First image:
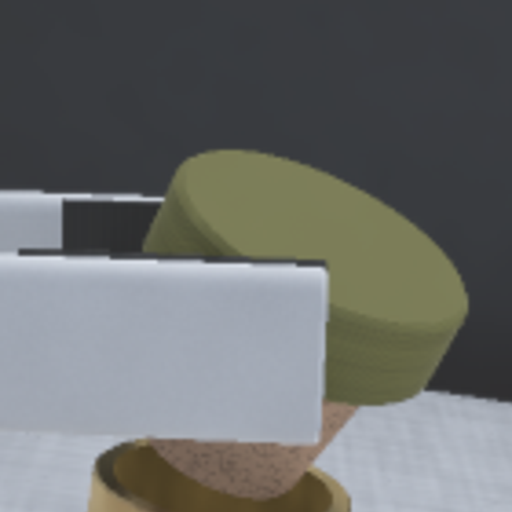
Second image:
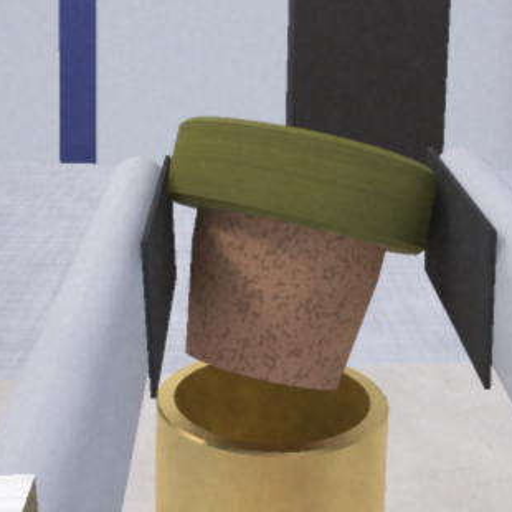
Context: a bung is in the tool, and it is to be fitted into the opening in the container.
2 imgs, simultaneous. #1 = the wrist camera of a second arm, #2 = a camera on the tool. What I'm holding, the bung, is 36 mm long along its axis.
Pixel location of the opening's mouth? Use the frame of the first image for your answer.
x=223, y=481
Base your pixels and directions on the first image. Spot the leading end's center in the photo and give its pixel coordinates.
x=218, y=441
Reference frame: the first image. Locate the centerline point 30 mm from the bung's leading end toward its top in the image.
x=306, y=271
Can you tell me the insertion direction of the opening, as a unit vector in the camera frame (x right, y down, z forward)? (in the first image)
[-0.14, 0.95, 0.29]
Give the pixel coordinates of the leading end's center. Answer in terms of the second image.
x=261, y=368
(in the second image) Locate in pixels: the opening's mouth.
x=271, y=395
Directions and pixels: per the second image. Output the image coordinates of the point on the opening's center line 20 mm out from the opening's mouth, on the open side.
x=274, y=276
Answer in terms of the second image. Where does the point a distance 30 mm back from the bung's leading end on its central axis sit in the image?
x=299, y=186
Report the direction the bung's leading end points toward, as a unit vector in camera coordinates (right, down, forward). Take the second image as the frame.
[-0.22, 0.96, -0.15]
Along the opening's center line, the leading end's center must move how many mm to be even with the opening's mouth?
5.2 mm
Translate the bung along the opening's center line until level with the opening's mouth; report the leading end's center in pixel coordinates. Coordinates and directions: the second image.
x=260, y=399
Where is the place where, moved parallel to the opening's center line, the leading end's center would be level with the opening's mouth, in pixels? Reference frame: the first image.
x=213, y=475
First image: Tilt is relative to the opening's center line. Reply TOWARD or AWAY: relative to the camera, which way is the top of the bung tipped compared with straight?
TOWARD
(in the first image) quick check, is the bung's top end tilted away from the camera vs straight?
no
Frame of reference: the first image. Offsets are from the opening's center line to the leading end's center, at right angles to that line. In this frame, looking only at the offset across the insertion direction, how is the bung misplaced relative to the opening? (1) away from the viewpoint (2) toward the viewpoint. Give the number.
1
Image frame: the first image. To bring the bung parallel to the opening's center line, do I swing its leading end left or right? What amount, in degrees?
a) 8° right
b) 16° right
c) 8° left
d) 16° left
b
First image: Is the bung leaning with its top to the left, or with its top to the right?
Top to the right
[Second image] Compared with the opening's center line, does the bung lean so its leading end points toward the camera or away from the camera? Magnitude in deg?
Toward, 16°
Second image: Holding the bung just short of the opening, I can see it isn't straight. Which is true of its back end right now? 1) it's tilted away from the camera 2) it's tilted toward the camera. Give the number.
1
